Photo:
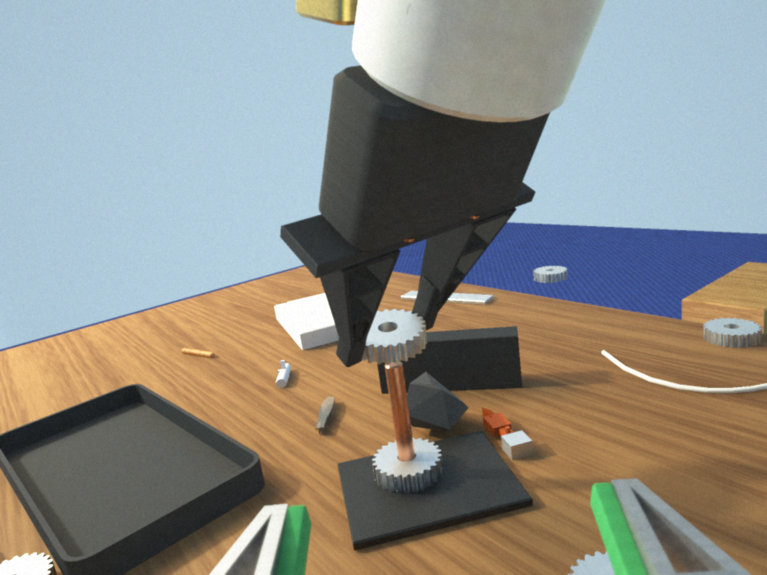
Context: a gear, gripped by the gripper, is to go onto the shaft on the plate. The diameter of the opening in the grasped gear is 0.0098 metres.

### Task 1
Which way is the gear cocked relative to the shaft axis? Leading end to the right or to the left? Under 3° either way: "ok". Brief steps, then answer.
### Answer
Leading end at (390, 343)
10 mm back along its center line: (387, 325)
If it were straight, that would be at (387, 324)
The difference has a component of 0.4 px to the right
At about 2.1 px/mm, that's 0.4 / 2.1 = 0.2 mm
Its top leans asin(0.2 / 10) = 1° that way, so its leading end points to the left
So: ok

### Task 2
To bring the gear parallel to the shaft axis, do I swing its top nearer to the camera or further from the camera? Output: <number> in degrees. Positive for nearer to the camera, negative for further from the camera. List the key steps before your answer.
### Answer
If it were straight, the gear would be seen about 69° from end-on
It's seen about 59° from end-on
Its top leans 69 - 59 = 10° nearer to the camera, so its leading end points further from the camera
So: -10

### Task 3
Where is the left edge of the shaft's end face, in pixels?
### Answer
(386, 364)

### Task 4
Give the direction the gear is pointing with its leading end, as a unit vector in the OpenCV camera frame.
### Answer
[0.11, 0.90, 0.42]

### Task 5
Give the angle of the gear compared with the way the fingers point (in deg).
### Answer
24°

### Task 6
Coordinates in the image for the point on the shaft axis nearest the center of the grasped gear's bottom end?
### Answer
(390, 342)

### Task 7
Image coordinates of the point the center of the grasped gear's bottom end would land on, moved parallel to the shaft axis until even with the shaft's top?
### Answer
(393, 364)
